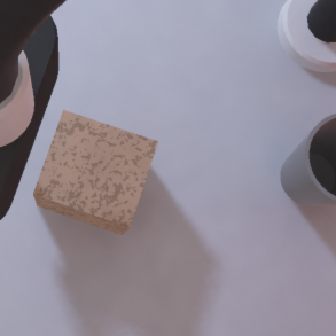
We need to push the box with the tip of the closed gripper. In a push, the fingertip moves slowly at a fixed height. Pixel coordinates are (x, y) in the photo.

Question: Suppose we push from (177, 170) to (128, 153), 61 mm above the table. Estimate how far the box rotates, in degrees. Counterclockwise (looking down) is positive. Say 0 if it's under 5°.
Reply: 13

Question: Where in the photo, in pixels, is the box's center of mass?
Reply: (94, 175)
